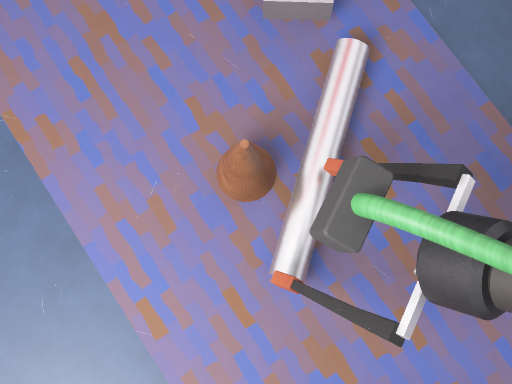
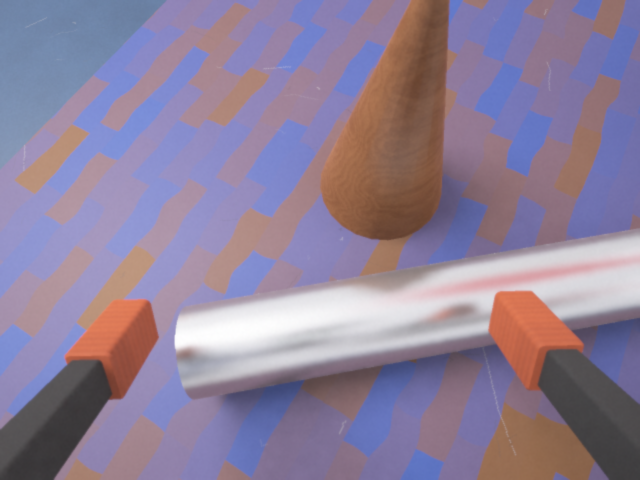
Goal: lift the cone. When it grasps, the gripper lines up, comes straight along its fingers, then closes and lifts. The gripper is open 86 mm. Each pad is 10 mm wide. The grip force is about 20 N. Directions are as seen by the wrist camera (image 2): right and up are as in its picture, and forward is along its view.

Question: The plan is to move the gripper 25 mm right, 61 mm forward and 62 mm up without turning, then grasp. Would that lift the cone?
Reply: Yes.

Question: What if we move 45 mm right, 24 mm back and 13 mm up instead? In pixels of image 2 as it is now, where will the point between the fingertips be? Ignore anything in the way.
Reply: [554, 272]

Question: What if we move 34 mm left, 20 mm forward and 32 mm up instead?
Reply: [213, 200]
